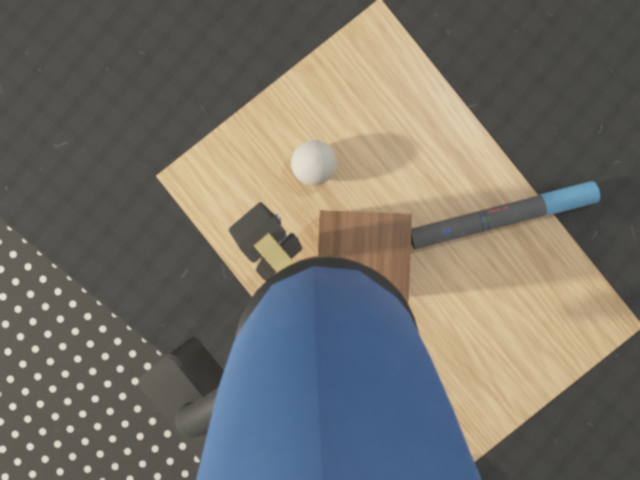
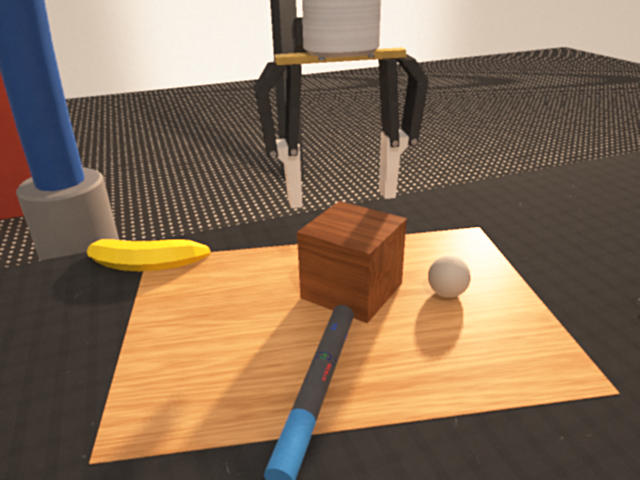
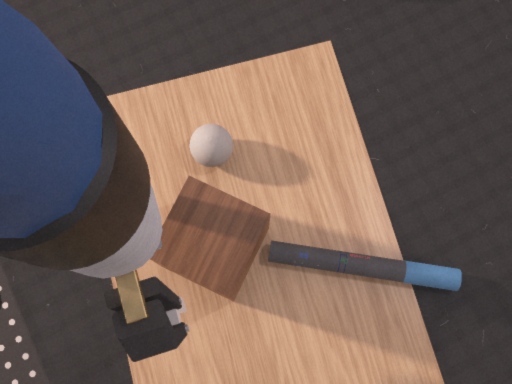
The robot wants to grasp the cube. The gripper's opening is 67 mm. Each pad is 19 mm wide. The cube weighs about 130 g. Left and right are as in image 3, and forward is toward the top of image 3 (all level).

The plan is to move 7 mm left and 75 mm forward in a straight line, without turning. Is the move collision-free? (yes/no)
yes
